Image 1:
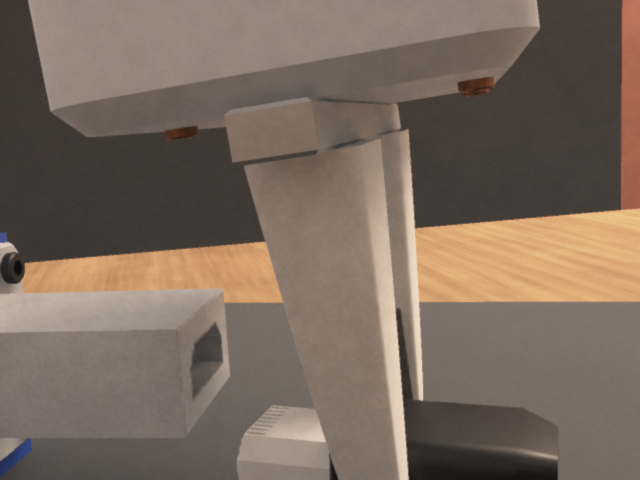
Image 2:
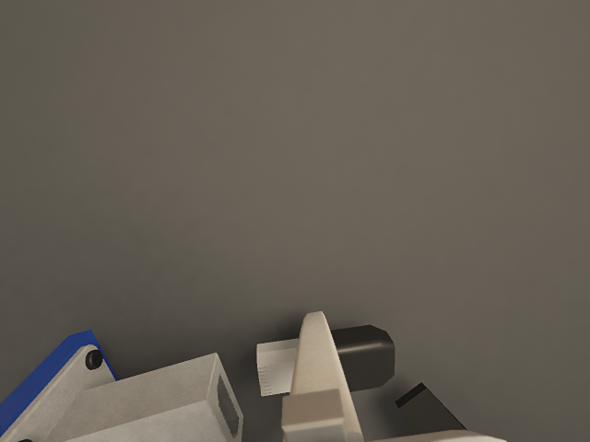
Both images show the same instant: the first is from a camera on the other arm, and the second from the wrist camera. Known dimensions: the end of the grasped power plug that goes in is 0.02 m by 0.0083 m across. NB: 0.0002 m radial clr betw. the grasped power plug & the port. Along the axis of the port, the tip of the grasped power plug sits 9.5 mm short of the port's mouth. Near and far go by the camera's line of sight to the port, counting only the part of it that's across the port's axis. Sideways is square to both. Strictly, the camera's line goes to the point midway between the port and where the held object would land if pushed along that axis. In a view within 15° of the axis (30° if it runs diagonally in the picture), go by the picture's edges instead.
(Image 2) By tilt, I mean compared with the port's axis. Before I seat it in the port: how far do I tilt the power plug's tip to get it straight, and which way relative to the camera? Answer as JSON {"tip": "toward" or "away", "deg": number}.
{"tip": "away", "deg": 8}
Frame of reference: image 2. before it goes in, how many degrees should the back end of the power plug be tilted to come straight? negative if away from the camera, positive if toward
+8°
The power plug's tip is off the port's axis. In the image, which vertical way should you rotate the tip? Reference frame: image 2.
Down
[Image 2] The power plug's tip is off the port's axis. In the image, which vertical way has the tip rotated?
Up
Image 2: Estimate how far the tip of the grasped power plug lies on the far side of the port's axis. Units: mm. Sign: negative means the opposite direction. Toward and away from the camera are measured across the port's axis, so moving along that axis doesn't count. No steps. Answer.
13
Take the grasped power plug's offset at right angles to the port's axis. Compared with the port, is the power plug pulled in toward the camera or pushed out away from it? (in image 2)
Pushed out
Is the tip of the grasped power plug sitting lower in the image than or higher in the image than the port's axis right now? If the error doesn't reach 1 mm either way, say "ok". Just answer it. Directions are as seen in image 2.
Higher
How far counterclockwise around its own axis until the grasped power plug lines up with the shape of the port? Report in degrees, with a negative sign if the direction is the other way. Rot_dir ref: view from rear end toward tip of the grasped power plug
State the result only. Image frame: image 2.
0
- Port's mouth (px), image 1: [207, 356]
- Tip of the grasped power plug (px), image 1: [258, 440]
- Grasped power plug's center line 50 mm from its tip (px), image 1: [539, 467]
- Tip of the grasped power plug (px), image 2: [259, 373]
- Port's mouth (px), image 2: [227, 408]
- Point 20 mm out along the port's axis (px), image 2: [285, 391]
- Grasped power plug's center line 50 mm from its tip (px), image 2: [382, 354]
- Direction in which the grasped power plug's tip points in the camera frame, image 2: [-0.99, 0.11, -0.09]
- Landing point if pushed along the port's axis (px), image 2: [235, 380]
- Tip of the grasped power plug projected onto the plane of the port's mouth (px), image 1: [208, 440]
